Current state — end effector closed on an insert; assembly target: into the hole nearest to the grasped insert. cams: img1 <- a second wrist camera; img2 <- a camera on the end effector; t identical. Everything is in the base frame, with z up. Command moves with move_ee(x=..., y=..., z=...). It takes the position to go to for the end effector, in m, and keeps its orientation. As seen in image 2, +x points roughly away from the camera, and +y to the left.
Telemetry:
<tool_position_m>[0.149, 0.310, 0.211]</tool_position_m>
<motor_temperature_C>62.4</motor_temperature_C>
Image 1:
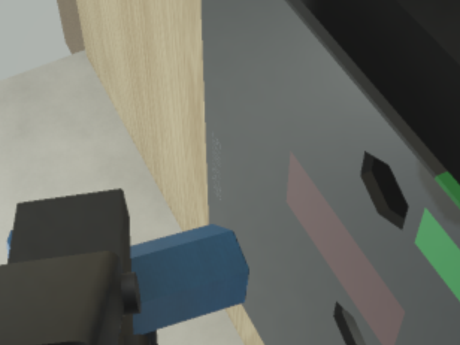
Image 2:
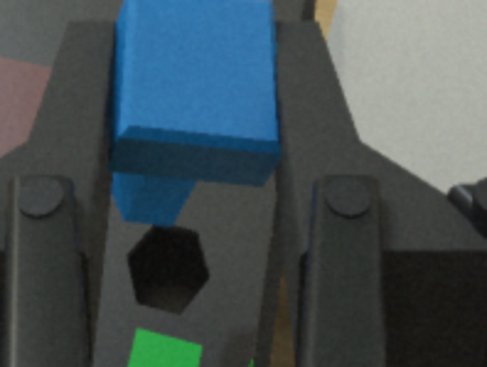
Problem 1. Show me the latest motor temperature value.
62.4 C

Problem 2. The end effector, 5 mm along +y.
move_ee(x=0.149, y=0.315, z=0.211)

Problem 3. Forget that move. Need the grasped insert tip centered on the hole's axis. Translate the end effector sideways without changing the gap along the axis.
move_ee(x=0.149, y=0.308, z=0.211)
